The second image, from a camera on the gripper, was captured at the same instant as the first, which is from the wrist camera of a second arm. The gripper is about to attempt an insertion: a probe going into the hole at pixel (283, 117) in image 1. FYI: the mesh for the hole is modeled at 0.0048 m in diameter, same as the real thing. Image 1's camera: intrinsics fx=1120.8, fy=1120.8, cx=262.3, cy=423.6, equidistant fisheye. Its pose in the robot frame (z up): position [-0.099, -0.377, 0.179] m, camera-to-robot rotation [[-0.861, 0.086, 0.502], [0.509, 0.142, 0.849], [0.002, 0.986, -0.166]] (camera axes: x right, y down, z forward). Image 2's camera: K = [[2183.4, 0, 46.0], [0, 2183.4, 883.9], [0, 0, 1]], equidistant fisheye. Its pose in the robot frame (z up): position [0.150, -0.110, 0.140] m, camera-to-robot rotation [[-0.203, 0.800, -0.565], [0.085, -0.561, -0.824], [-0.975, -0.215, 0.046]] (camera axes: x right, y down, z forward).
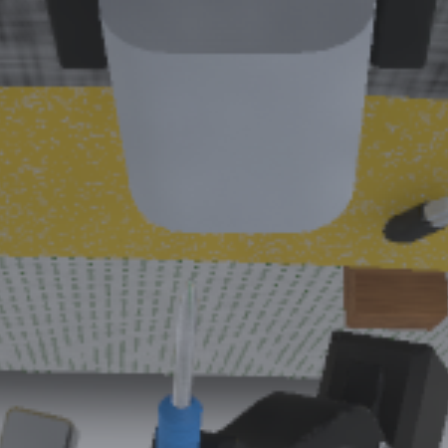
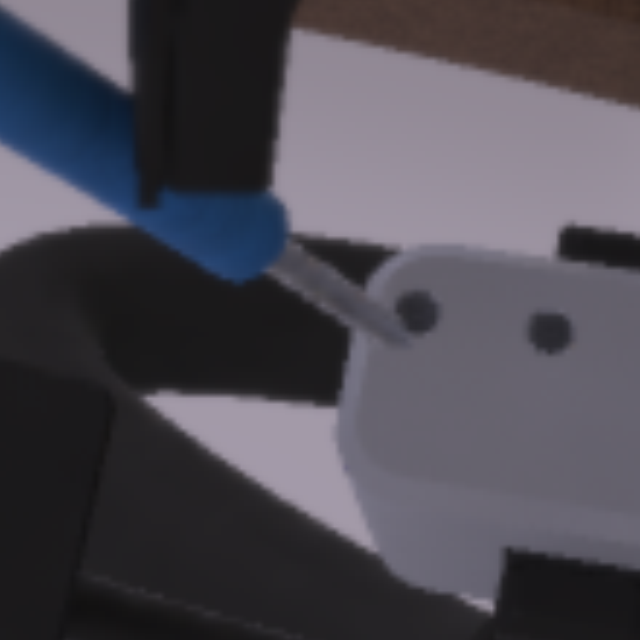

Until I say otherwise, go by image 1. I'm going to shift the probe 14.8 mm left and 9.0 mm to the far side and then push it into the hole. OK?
No. That move goes the wrong way. Tilt the probe's rear end 6.8° right and 17.9° to the far side, pivoting on its tip. Move the probe 14.8 mm right and 9.0 mm to the far side. Then push it straight in.
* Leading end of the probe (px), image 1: (190, 279)
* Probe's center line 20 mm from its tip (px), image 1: (183, 366)
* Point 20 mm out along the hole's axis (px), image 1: (281, 197)
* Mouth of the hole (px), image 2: (550, 331)
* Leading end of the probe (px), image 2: (409, 345)
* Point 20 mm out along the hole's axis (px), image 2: (543, 255)
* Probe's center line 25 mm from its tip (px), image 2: (280, 257)
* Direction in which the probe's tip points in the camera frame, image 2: [0.55, 0.07, 0.83]
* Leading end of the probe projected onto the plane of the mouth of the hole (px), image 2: (436, 446)
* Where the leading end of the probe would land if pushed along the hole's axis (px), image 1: (178, 173)
